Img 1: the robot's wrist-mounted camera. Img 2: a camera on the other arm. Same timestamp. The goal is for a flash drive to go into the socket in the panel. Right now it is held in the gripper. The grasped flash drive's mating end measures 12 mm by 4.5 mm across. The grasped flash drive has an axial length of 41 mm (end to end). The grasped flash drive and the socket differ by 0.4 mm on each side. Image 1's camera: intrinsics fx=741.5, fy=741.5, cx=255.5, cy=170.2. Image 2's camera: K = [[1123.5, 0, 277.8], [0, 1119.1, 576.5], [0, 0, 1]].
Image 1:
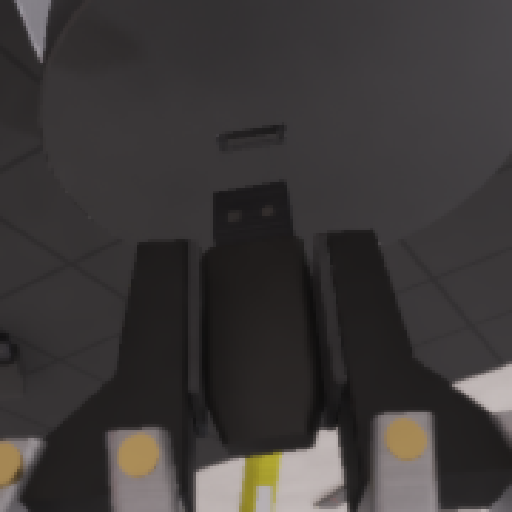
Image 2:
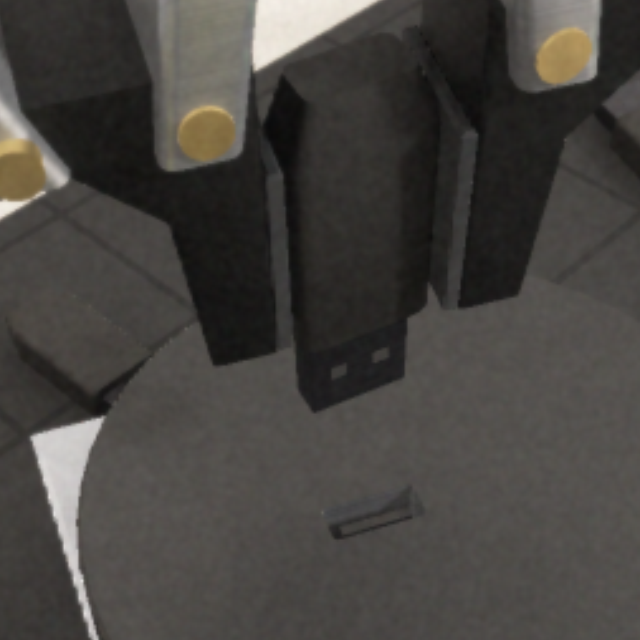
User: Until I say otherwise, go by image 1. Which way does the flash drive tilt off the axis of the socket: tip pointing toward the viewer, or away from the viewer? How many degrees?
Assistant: Toward, 1°
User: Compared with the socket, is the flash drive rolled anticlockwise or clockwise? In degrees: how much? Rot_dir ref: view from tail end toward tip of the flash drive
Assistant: Anticlockwise, 6°
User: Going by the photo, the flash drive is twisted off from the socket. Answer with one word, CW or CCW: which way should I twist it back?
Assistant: CW
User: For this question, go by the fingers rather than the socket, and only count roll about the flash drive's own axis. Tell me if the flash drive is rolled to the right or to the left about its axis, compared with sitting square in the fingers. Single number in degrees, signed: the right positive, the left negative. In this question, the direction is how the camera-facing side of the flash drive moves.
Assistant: -10
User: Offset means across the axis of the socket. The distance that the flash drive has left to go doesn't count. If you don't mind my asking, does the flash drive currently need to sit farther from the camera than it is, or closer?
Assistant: farther
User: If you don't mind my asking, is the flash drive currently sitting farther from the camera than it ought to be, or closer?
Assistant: closer
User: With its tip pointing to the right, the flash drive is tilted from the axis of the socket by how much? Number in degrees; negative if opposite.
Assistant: 3
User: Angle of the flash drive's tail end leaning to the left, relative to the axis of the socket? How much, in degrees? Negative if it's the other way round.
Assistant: 3
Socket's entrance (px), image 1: (252, 138)
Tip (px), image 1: (251, 193)
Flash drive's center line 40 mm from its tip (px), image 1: (269, 439)
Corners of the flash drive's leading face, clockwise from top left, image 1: (212, 191), (285, 179), (290, 196), (218, 207)
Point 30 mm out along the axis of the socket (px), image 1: (274, 275)
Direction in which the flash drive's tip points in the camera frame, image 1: [-0.06, -0.76, 0.64]
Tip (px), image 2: (350, 383)
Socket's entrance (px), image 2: (373, 511)
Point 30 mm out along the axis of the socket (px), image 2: (392, 341)
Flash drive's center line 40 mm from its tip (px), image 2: (350, 75)
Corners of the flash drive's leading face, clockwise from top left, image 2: (296, 389), (387, 353), (405, 378), (313, 415)
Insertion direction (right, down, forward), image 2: [0.00, 0.56, 0.83]
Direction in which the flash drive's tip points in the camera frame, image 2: [0.06, 0.53, 0.85]
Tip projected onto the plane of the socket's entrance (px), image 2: (344, 479)
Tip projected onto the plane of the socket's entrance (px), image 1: (240, 116)
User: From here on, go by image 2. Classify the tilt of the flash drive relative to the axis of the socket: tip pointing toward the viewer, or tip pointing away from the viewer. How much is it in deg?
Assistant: Away, 2°
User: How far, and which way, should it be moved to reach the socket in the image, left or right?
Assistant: 4.2 mm right
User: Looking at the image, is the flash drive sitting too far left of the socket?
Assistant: Yes
